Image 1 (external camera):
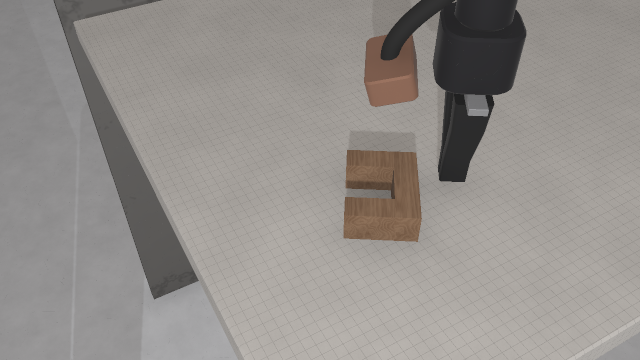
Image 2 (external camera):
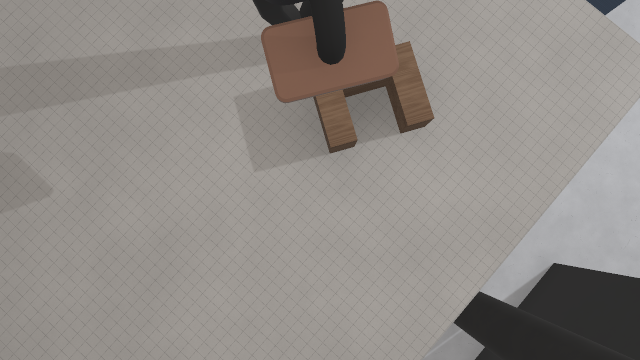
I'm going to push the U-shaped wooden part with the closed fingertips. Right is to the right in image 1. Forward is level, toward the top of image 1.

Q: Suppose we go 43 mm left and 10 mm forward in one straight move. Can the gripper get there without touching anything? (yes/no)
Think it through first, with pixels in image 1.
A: Path of the gripper's tip: [451, 174] to [402, 167]
Height above the table: 9 mm to 9 mm
After 22 mm, a finger hits the U-shaped wooden part at [416, 161].
Answer: no
